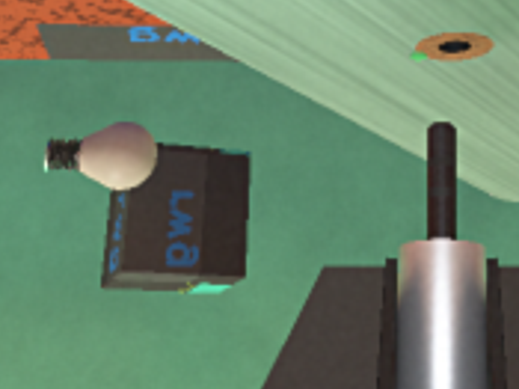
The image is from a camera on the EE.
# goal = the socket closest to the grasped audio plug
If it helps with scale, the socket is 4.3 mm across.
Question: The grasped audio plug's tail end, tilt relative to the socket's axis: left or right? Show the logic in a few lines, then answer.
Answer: Leading end at (441, 124)
20 mm back along its center line: (441, 305)
If it were straight, that would be at (450, 305)
The difference has a component of 8.5 px left
At about 9.15 px/mm, that's 8.5 / 9.15 = 0.9 mm
Its tail end leans asin(0.9 / 20) = 3° that way, so its leading end points right
So: left

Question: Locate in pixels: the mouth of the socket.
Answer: (454, 46)

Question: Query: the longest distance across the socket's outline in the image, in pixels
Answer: 35

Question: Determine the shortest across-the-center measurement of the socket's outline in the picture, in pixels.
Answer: 13

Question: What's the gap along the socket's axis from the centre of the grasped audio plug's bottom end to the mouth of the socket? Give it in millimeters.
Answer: 9.0 mm

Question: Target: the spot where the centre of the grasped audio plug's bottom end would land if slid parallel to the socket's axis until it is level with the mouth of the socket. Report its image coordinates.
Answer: (438, 51)

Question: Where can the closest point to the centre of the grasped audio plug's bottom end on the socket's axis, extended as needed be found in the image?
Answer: (458, 119)

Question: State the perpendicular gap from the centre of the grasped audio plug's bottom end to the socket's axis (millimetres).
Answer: 2.4
